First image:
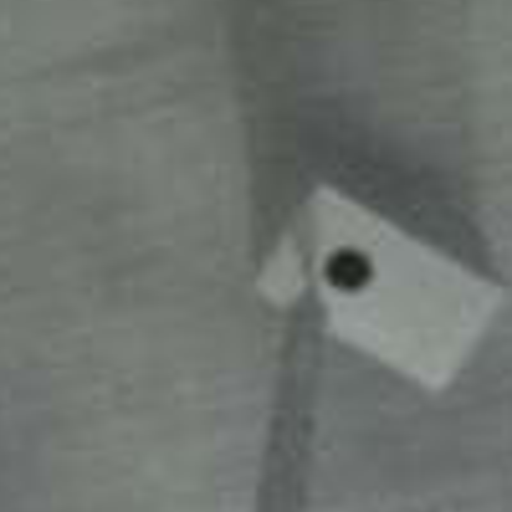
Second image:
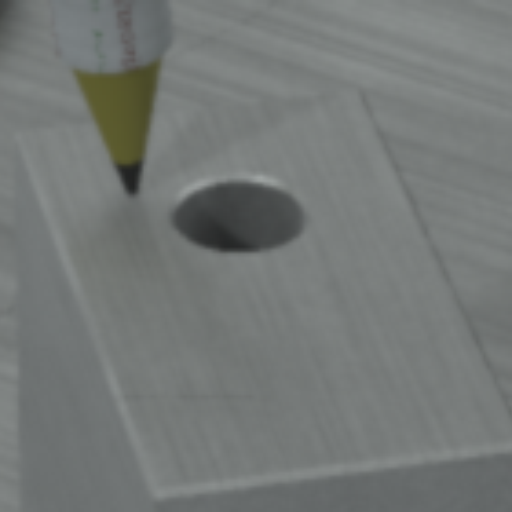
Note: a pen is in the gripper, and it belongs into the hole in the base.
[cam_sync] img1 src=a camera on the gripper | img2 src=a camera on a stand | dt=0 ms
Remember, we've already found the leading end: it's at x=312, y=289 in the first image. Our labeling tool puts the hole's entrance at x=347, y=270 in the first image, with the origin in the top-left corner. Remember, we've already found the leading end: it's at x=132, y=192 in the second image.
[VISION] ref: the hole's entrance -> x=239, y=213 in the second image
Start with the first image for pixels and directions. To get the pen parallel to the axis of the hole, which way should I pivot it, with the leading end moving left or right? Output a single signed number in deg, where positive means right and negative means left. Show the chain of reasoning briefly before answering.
Leading end at x=312, y=289
50 mm back along its center line: x=296, y=412
If it were straight, that would be at x=324, y=399
The difference has a component of 30.5 px left
At about 6.01 px/mm, that's 30.5 / 6.01 = 5.1 mm
Its tail end leans asin(5.1 / 50) = 6° that way, so its leading end points right
Answer: -6
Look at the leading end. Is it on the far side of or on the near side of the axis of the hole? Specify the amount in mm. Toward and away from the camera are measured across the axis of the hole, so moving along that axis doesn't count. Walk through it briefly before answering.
The first image: leading end at x=312, y=289, hole at x=347, y=270
The second image: leading end at x=132, y=192, hole at x=239, y=213
Let g be the gap along the axis, d the offset away from the first image's camera, and s the offset to the right in the first image
s ≈ -7.4 mm
In the first image it looks 2.3 mm out along the axis: 0.36 g + 0.93 d + 0.03 s = 2.3
In the second image it looks 1.4 mm out along the axis: 0.83 g - 0.44 d - 0.33 s = 1.4
Solving: g = 0.2 mm, d = 2.7 mm
Answer: 2.7 mm to the far side
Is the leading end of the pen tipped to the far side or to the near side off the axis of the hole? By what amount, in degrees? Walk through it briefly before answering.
If it were straight, the pen would be seen about 21° from end-on
It's seen about 24° from end-on
Its tail end leans 24 - 21 = 3° to the far side, so its leading end points to the near side
Answer: 3° to the near side
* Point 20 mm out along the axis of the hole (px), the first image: x=354, y=309
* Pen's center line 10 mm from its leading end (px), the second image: x=117, y=67
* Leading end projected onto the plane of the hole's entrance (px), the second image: x=132, y=194
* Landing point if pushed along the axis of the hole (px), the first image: x=312, y=288
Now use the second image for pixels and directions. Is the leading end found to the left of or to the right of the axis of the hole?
Left
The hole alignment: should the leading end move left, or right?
Right
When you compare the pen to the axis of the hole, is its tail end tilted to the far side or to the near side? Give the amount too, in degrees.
2° to the far side
